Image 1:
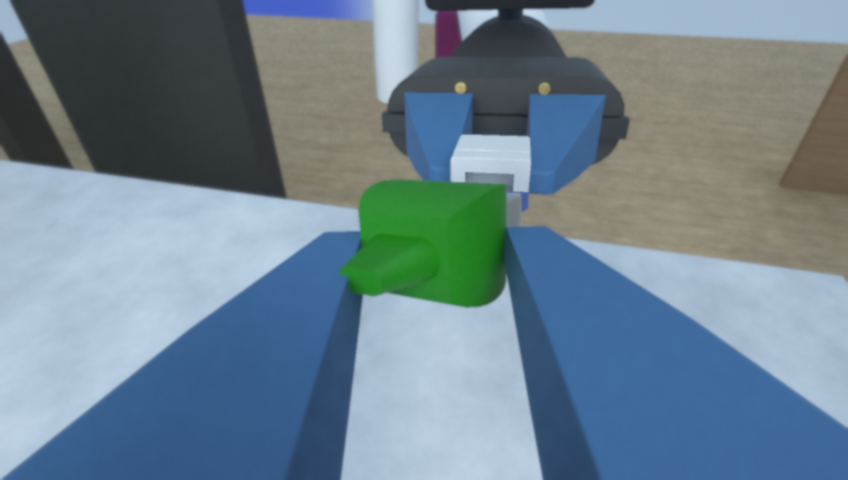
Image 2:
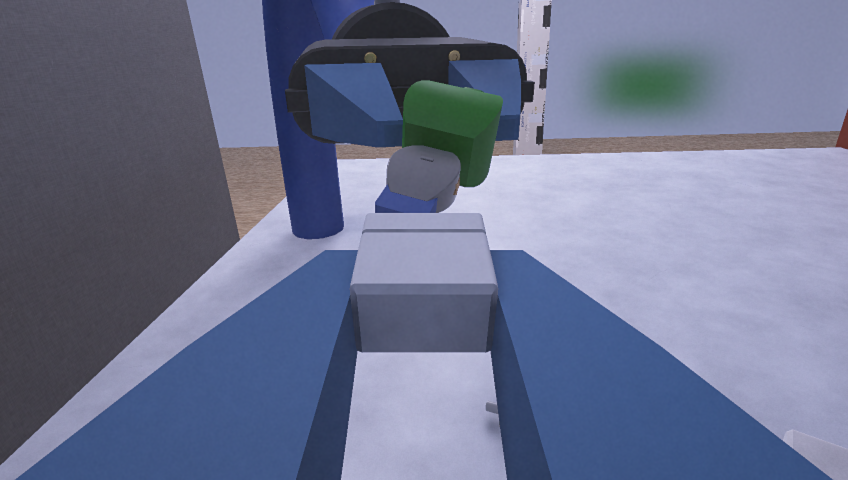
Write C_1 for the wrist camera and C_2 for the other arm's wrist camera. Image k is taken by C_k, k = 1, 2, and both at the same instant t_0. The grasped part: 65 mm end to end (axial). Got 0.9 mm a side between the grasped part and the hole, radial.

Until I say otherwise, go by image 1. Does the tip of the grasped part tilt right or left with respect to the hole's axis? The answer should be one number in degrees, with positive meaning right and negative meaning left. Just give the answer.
20
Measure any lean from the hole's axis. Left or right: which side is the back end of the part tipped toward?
Left
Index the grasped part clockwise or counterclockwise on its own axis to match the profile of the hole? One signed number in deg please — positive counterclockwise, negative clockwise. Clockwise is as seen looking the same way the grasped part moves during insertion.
-6
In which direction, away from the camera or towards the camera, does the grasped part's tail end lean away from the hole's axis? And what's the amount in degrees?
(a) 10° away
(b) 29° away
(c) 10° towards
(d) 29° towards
c
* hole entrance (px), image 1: (489, 182)
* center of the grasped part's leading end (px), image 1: (506, 198)
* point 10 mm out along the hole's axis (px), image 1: (486, 196)
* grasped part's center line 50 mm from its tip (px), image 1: (410, 252)
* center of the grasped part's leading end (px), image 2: (399, 218)
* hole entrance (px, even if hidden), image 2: (424, 243)
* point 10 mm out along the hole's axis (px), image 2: (424, 219)
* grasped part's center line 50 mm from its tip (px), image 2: (460, 116)
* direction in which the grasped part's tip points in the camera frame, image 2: [-0.32, 0.64, -0.70]
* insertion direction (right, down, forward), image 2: [0.00, 0.53, -0.85]
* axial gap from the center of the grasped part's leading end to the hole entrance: 0.0105 m
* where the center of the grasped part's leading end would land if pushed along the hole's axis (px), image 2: (397, 243)
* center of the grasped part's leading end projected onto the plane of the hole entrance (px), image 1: (508, 183)
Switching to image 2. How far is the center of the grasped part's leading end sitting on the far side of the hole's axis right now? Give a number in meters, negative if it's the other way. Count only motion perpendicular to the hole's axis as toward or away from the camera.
0.0004
